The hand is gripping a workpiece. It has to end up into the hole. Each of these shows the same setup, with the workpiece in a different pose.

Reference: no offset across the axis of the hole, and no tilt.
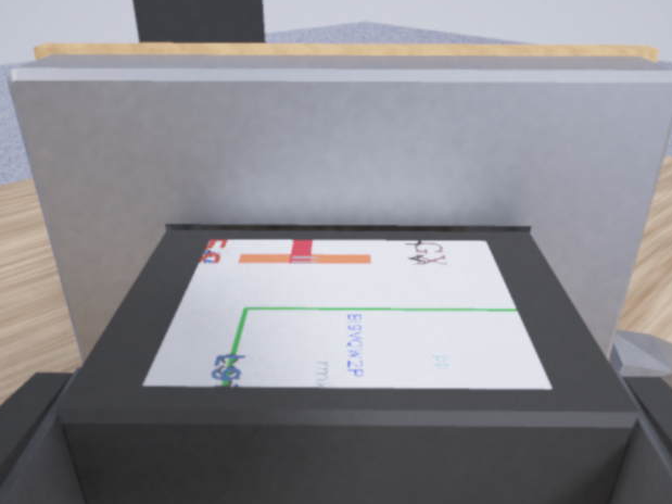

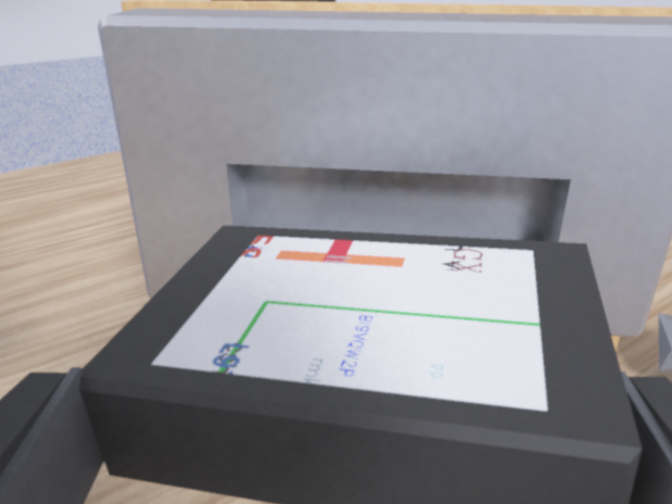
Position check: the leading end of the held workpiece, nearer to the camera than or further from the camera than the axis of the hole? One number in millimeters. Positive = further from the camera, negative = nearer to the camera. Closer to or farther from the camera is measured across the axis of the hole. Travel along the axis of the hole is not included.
+6.2
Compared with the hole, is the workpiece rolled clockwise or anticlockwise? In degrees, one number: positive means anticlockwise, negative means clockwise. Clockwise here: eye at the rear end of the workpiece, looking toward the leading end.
+4
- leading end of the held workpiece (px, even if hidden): x=393, y=272
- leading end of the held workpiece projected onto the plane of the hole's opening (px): x=396, y=242
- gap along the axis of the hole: 12.6 mm

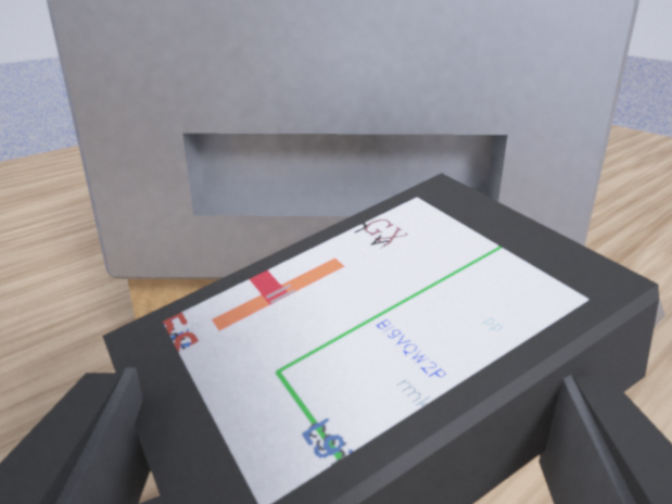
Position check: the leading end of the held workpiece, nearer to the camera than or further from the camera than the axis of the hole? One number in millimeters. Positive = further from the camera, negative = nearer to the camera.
+10.9
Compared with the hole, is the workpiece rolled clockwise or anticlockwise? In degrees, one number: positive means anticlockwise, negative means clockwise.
+12
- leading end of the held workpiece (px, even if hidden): x=298, y=281
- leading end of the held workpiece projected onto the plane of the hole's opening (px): x=308, y=218
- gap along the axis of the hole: 26.9 mm

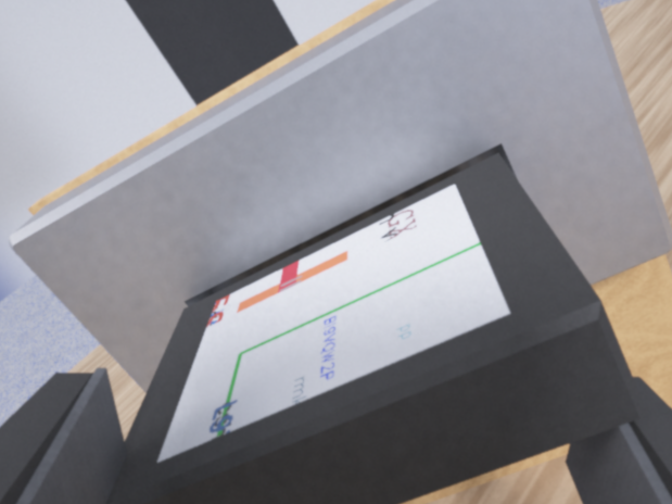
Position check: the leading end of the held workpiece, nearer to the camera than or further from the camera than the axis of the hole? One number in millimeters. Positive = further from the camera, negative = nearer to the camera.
+0.3
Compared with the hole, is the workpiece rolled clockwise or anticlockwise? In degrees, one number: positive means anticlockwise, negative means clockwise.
0
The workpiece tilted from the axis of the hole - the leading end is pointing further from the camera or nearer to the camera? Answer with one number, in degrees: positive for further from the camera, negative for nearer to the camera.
0
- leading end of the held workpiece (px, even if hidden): x=352, y=269
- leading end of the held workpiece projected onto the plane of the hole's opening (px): x=352, y=267
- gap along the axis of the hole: 0.6 mm

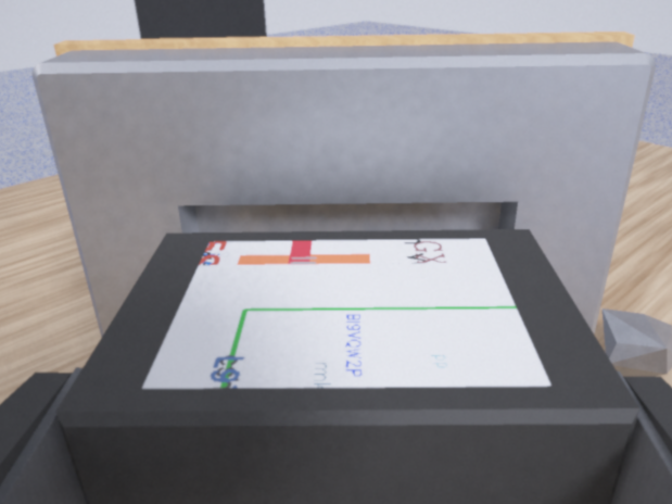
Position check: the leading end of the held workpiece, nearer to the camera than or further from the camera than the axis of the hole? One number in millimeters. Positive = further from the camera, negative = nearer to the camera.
+0.1
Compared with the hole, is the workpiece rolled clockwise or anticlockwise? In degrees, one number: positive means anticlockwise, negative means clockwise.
0
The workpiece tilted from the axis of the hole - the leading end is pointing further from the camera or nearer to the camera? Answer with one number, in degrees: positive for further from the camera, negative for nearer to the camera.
0
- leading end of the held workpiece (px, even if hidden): x=347, y=269
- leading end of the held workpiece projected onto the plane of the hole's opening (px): x=347, y=246
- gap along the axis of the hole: 9.6 mm

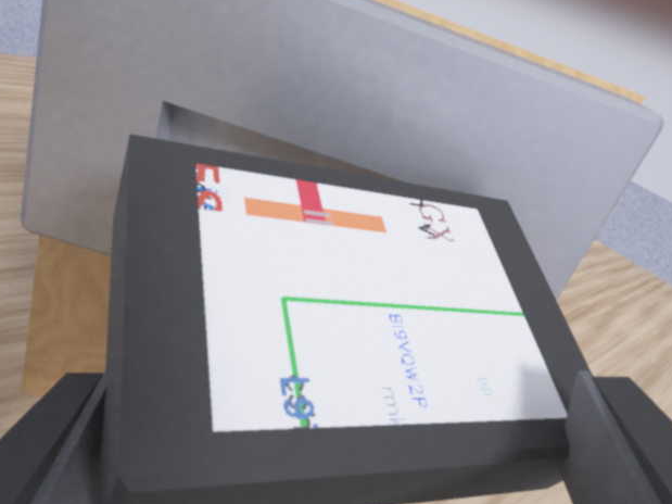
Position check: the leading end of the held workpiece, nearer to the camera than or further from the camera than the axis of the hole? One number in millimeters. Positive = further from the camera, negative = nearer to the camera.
-5.9
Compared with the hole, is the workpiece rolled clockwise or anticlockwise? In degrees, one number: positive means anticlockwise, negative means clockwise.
-2
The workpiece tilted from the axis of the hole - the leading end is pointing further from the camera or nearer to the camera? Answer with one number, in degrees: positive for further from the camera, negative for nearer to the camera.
-25
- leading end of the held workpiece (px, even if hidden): x=326, y=203
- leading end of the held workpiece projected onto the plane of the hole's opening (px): x=328, y=175
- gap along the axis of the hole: 13.7 mm

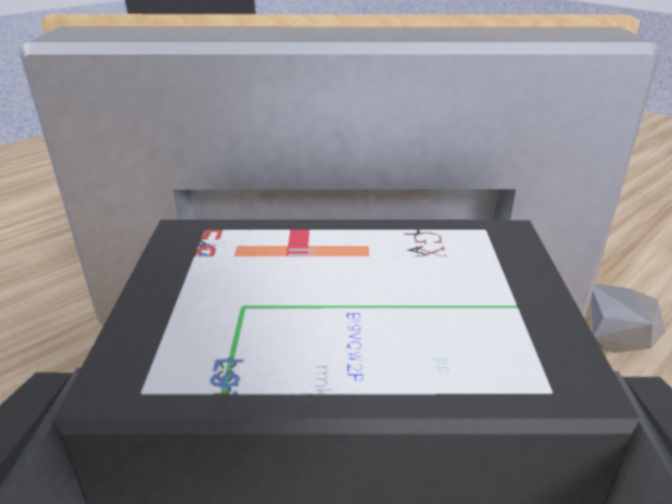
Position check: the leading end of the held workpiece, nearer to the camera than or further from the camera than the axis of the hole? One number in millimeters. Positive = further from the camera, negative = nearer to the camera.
-0.6
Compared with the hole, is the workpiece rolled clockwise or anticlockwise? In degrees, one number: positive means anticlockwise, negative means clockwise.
0
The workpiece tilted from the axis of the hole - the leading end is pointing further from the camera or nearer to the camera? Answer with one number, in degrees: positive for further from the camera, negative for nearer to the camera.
0
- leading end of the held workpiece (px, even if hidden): x=345, y=257
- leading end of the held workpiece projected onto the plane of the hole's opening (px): x=344, y=228
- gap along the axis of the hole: 10.9 mm
